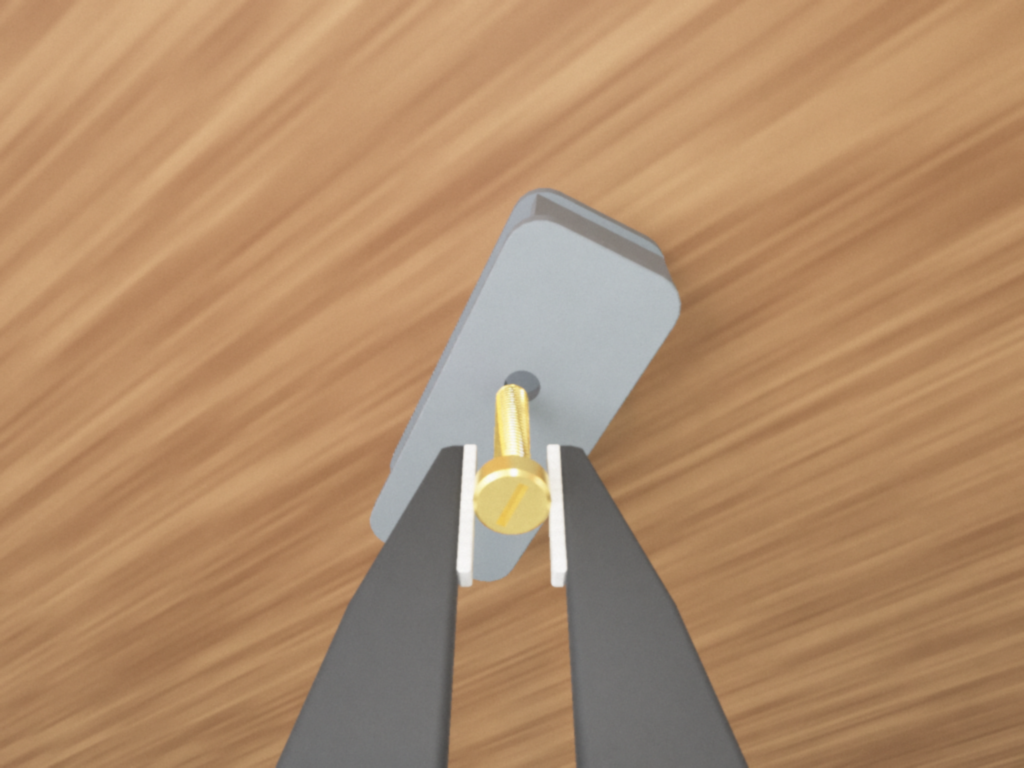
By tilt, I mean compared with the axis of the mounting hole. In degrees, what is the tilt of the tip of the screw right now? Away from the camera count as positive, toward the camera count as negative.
+3°
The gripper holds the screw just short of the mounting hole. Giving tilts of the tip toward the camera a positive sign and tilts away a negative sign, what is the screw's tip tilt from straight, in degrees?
-3°
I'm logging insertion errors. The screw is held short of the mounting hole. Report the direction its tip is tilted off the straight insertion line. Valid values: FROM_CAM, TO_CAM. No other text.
FROM_CAM
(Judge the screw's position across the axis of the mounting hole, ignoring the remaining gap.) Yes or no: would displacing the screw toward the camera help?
Yes
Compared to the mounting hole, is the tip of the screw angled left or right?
Left.
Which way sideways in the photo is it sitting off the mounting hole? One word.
left
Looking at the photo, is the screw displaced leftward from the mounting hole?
Yes
